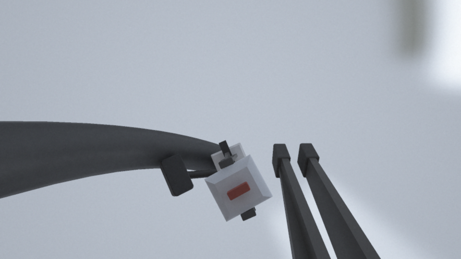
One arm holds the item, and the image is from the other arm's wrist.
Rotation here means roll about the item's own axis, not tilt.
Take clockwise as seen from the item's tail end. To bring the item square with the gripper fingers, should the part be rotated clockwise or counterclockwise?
counterclockwise
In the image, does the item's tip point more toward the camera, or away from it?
toward
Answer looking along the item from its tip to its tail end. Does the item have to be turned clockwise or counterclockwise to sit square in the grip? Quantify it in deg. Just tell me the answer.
clockwise, 5°
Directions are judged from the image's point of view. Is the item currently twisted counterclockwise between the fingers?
yes
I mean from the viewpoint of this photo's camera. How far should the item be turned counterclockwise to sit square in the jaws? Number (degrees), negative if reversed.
-5
